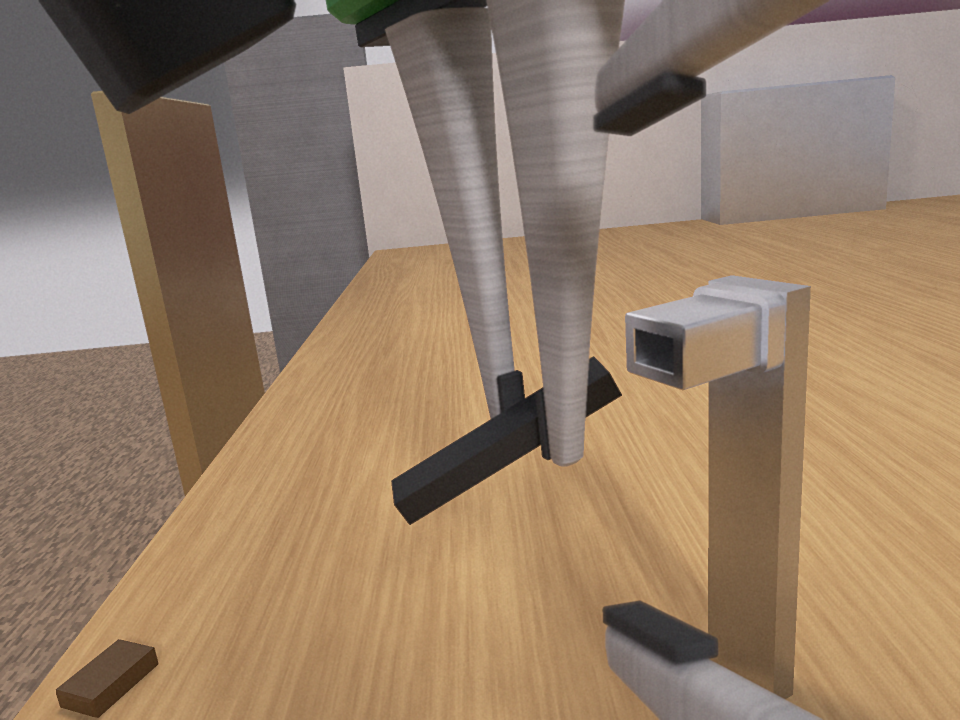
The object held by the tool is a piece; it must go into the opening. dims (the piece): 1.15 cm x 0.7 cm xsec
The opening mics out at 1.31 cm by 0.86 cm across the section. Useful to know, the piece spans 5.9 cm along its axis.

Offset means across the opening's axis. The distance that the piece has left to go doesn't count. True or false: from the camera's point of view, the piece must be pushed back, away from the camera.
False
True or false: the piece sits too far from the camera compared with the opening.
True
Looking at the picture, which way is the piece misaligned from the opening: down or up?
Down
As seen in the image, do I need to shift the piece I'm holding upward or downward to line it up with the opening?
upward
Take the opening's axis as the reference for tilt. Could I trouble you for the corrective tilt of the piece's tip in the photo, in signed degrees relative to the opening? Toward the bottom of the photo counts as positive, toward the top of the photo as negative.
+15°
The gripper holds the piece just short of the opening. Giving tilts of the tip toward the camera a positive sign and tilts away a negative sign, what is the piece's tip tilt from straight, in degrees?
+30°
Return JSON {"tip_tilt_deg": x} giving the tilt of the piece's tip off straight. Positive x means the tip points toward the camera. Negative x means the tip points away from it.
{"tip_tilt_deg": 30}
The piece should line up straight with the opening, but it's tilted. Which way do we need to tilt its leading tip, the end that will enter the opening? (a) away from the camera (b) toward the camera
a
